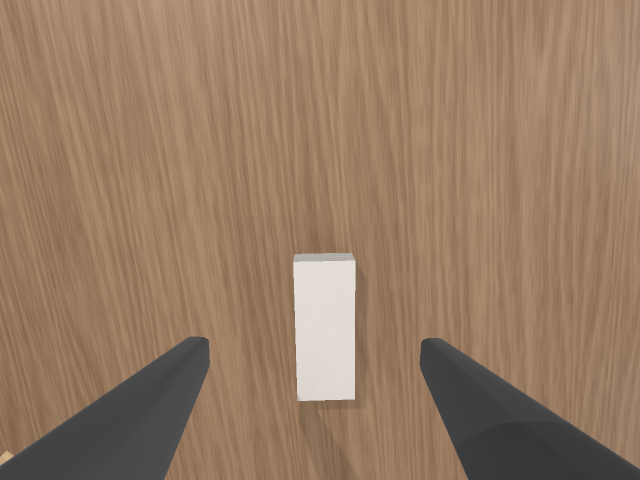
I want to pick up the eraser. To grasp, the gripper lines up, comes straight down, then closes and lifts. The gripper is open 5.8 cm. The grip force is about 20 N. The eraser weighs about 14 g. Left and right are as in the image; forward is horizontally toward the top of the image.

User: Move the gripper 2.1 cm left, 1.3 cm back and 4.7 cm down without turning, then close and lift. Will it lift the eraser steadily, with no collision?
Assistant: No.
